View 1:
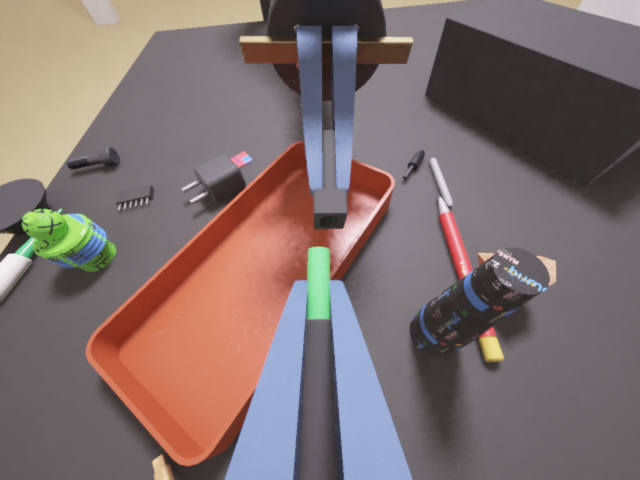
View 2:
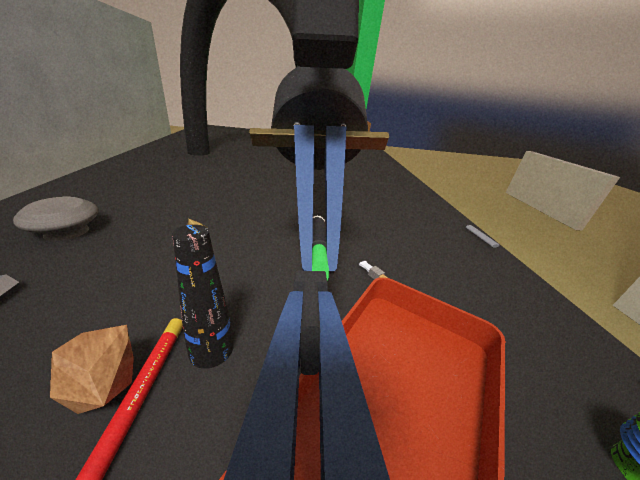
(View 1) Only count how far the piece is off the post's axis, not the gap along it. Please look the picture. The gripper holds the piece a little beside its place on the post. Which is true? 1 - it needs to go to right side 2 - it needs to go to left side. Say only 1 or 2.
2
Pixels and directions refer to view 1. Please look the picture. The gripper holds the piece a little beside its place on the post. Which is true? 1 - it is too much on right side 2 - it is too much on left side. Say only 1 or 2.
1
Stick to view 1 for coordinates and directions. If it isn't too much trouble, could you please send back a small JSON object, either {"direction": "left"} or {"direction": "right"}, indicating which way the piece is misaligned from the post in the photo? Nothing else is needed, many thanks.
{"direction": "right"}
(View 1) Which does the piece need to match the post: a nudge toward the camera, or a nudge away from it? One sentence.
It needs a nudge toward the camera.
